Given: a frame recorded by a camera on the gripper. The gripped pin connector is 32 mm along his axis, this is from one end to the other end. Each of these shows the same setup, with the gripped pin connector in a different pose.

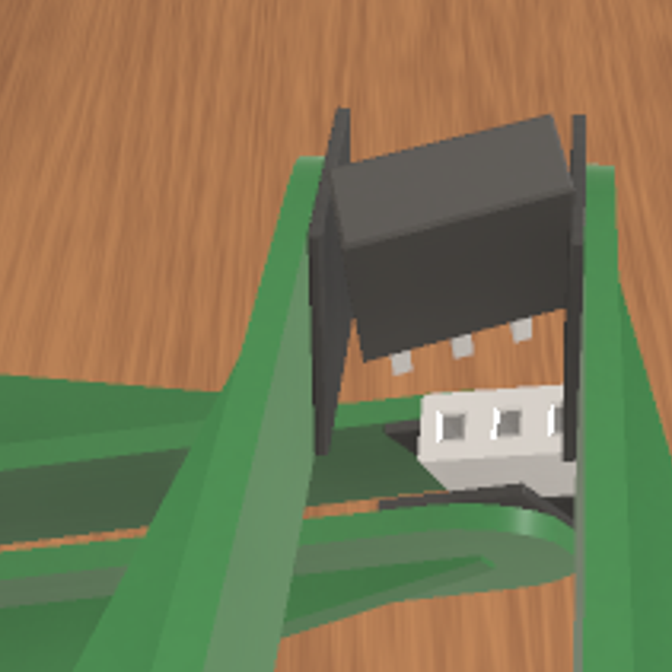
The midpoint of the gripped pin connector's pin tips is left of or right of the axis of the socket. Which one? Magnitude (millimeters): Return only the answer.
left, 0.9 mm
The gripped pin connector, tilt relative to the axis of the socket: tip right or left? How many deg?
left, 15.8°
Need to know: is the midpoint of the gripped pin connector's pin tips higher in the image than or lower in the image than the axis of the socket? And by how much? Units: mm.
higher, 2.5 mm
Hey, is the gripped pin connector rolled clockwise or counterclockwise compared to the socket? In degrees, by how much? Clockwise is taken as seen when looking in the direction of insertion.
counterclockwise, 17.0°
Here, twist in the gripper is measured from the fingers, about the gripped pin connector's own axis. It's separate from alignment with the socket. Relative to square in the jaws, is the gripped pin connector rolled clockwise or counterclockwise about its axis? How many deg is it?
counterclockwise, 17.0°
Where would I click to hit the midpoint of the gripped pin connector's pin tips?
(461, 347)
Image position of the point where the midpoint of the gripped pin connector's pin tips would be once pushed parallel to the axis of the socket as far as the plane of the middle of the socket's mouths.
(498, 393)

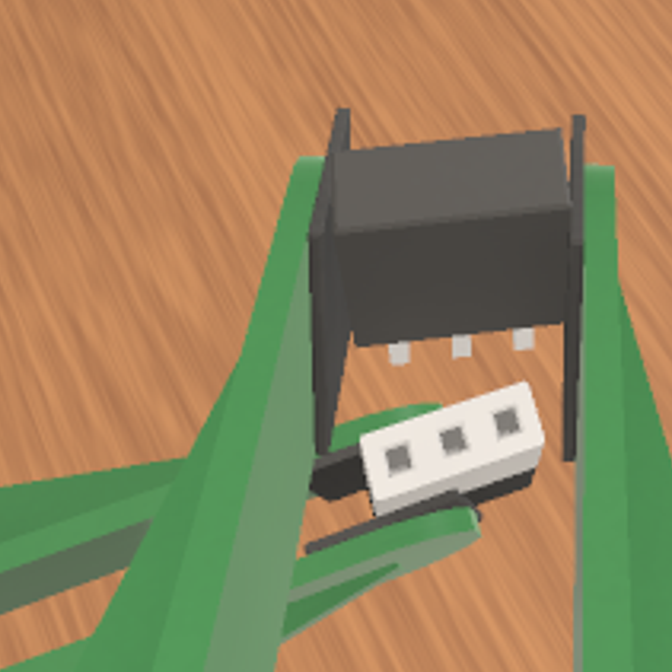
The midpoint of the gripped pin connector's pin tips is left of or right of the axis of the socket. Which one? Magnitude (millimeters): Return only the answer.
right, 0.2 mm
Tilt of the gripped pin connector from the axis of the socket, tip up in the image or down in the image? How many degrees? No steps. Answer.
down, 7.2°
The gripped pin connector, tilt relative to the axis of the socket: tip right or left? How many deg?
right, 3.1°
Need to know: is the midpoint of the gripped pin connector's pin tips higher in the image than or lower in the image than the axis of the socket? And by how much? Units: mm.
higher, 3.9 mm
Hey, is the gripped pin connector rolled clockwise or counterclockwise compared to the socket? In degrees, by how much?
clockwise, 11.7°
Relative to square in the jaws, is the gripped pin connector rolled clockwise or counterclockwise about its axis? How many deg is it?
counterclockwise, 8.4°
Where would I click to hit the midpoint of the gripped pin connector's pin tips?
(461, 347)
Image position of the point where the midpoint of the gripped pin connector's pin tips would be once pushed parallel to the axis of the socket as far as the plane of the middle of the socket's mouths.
(456, 394)
